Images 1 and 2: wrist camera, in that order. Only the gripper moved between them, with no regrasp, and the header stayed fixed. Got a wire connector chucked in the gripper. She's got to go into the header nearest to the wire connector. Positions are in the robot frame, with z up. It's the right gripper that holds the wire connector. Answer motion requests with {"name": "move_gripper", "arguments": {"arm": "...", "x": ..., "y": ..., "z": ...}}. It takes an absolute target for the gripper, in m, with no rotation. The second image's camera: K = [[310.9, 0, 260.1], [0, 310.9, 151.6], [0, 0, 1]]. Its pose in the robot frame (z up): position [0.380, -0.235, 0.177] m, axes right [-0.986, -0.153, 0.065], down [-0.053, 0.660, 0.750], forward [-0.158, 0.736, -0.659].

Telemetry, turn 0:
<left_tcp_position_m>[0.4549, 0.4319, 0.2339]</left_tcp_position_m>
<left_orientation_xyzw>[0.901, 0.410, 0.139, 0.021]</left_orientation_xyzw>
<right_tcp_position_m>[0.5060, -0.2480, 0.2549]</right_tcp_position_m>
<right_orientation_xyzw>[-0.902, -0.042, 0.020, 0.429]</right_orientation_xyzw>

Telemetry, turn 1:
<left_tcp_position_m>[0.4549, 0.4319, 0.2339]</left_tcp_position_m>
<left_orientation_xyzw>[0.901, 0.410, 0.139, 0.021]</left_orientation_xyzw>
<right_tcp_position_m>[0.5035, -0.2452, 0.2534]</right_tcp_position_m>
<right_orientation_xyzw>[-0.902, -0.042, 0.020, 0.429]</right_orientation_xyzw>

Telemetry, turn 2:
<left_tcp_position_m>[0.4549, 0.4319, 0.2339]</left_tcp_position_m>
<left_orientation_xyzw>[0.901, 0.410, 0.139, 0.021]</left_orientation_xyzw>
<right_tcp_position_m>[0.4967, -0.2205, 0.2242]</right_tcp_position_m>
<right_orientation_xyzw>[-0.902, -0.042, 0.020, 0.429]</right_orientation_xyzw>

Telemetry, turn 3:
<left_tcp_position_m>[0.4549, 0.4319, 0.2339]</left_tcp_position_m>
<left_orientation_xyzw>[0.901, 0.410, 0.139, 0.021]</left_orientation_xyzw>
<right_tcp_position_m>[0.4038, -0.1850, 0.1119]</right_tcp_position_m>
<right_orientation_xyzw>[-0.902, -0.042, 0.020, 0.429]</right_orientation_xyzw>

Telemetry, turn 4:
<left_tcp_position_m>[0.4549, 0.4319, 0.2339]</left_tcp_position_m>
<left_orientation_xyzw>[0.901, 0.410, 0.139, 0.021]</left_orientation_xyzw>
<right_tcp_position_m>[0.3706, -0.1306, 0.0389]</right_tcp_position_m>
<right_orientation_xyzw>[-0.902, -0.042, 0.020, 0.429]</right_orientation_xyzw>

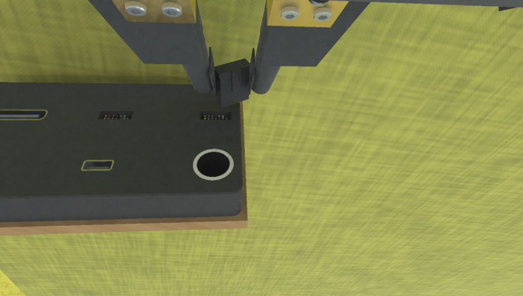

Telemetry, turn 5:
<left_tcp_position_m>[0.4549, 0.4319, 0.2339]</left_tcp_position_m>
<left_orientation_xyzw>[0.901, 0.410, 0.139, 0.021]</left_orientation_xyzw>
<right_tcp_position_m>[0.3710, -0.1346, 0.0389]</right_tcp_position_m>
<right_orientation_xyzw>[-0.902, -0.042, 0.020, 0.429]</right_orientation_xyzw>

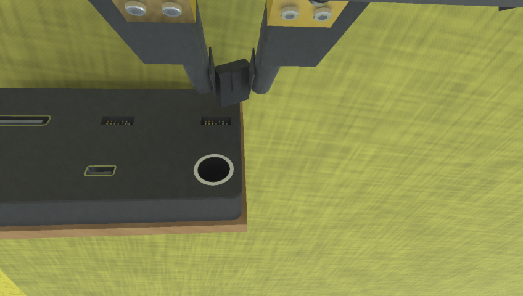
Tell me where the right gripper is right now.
[0.3710, -0.1346, 0.0389]
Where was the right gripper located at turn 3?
[0.4038, -0.1850, 0.1119]
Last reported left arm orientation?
[0.901, 0.410, 0.139, 0.021]
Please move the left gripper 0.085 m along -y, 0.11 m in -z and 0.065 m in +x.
{"name": "move_gripper", "arguments": {"arm": "left", "x": 0.5199, "y": 0.3469, "z": 0.1239}}
